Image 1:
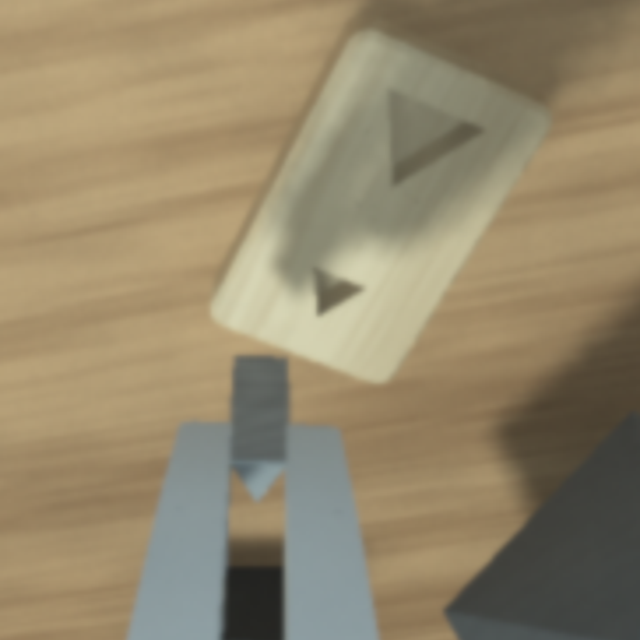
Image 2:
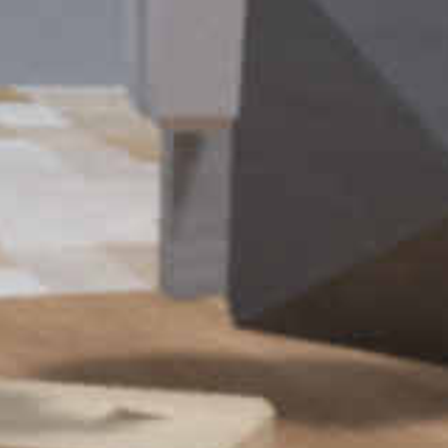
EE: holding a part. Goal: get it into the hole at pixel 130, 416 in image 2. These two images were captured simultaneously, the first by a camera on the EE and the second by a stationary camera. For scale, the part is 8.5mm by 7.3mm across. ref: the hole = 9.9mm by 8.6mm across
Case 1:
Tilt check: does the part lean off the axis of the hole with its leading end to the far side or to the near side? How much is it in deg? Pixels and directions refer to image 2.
far side, 1.4 deg

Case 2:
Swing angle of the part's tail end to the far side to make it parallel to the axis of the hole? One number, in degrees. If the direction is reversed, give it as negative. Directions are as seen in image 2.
1.4

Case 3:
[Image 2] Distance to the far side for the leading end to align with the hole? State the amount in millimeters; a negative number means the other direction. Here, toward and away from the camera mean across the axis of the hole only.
11

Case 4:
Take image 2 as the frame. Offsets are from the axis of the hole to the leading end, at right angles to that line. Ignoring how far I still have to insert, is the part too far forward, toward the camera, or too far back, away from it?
It's too far forward.

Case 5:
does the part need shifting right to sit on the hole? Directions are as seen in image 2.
no

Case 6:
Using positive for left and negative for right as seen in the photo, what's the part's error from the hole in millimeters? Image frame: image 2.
-6 mm

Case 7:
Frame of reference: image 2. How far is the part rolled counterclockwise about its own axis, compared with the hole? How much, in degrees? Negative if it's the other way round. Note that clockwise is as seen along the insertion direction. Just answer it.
23.4

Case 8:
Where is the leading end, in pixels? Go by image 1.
[261, 367]

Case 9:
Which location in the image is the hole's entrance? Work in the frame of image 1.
[332, 291]

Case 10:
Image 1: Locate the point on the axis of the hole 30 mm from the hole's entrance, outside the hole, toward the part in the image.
[345, 401]

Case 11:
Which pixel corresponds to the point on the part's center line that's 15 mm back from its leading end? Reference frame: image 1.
[259, 427]

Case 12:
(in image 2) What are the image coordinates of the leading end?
[184, 296]

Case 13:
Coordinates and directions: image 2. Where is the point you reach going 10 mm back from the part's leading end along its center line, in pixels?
[186, 209]

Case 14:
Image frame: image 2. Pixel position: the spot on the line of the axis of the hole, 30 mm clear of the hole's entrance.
[136, 164]

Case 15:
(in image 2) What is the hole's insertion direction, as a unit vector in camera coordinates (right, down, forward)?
[-0.01, 0.97, 0.26]

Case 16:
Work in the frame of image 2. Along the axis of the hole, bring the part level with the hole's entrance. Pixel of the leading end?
[180, 436]

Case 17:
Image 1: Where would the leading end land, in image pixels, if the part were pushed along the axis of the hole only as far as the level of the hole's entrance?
[260, 310]
